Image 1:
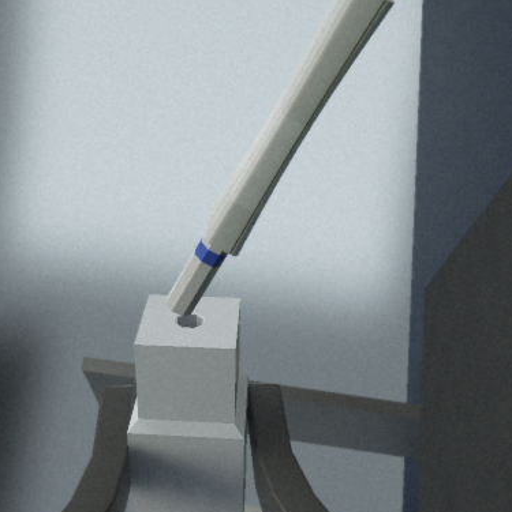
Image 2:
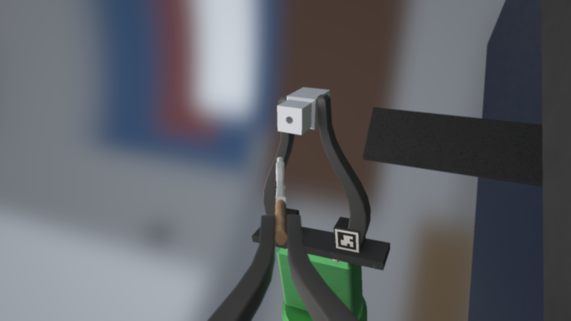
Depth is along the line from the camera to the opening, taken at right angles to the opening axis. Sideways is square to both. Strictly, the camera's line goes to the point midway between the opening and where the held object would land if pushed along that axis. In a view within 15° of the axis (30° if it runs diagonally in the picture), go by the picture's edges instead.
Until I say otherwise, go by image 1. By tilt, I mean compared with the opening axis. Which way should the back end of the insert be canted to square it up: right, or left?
It should be canted left.
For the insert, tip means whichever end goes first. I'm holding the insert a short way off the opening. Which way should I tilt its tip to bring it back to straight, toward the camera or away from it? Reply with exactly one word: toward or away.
toward
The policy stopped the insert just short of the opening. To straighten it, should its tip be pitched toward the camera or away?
Its tip should be pitched toward the camera.
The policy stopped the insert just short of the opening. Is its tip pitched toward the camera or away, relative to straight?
Its tip is pitched away from the camera.
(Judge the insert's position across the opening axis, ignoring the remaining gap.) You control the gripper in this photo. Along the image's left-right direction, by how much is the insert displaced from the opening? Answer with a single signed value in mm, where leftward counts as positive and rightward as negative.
+1.5 mm
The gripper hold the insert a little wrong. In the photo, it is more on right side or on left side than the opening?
Left side
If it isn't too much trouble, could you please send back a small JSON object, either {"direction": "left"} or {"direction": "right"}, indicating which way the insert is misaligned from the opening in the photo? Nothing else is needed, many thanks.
{"direction": "left"}
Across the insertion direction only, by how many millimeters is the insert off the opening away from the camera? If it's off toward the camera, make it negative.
-17.6 mm
